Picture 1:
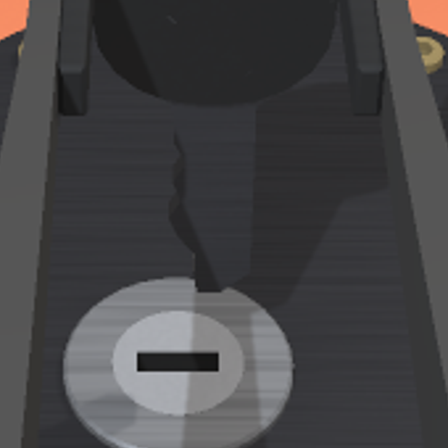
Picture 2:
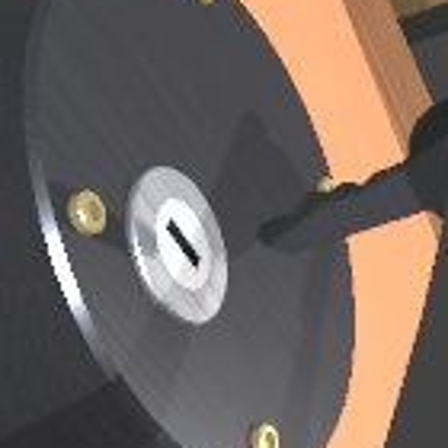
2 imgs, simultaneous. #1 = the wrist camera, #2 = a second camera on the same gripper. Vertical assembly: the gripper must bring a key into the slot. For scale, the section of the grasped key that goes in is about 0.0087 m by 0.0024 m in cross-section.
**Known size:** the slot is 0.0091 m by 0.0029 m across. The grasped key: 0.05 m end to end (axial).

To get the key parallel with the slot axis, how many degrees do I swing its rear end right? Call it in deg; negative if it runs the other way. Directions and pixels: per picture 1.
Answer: 0

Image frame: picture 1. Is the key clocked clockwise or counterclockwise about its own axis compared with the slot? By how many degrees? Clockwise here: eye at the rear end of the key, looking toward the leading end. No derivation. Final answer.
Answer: 0°

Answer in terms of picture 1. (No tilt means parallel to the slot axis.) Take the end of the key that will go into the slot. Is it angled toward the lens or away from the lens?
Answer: Toward the lens

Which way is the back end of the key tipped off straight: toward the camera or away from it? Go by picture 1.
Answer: The back end is tipped away from the camera.

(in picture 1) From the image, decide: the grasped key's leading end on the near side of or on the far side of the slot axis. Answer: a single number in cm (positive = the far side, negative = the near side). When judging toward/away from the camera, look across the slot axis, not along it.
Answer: 0.06

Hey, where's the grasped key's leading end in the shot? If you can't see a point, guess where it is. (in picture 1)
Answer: x=208, y=284

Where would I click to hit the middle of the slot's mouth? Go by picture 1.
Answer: x=178, y=361

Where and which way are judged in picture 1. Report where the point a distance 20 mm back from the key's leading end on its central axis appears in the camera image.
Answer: x=211, y=143

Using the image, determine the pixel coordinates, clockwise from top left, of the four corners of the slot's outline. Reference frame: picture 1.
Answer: x=137, y=351, x=218, y=351, x=219, y=372, x=137, y=371

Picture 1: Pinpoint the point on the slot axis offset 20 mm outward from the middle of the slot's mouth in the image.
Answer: x=179, y=236

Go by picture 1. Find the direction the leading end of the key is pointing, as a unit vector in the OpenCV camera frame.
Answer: [0.00, 0.81, 0.58]

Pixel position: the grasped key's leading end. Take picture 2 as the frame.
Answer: x=261, y=235

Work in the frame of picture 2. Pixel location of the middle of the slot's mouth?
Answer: x=183, y=243

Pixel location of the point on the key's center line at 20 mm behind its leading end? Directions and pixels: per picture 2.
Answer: x=377, y=197

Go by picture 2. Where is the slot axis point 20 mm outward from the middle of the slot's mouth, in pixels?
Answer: x=296, y=209

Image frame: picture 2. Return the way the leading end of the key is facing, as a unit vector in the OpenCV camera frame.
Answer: [-0.93, 0.31, 0.22]

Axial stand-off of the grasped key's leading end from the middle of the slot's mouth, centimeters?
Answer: 1.22 cm

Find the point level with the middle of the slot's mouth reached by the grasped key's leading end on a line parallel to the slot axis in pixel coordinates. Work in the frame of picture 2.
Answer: x=194, y=256

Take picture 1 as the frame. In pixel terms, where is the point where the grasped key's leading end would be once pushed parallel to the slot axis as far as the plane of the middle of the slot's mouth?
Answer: x=206, y=358

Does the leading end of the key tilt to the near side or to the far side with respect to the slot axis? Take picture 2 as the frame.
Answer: near side

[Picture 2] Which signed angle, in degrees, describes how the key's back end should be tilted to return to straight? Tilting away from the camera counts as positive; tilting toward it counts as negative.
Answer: -2°
